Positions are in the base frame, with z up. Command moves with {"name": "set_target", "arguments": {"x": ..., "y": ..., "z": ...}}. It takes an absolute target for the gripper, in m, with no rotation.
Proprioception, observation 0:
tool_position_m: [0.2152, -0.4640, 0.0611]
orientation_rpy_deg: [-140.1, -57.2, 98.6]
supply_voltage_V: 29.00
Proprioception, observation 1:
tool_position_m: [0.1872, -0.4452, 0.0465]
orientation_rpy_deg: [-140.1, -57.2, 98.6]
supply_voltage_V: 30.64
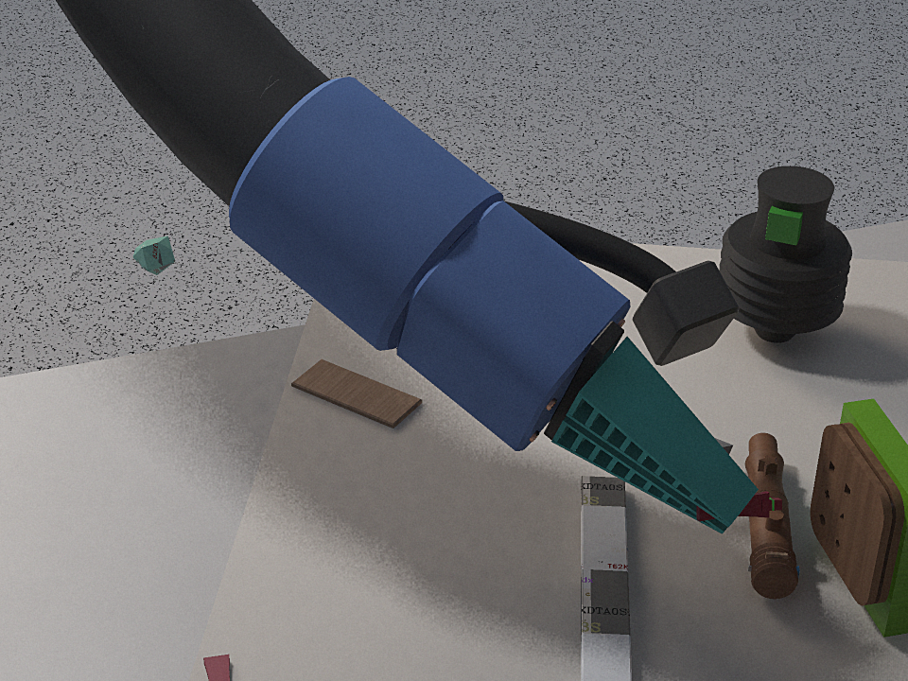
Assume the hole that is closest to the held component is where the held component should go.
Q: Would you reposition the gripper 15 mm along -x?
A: {"name": "set_target", "arguments": {"x": 0.1722, "y": -0.4452, "z": 0.0465}}
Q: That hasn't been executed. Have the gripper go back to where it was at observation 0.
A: {"name": "set_target", "arguments": {"x": 0.2152, "y": -0.4640, "z": 0.0611}}
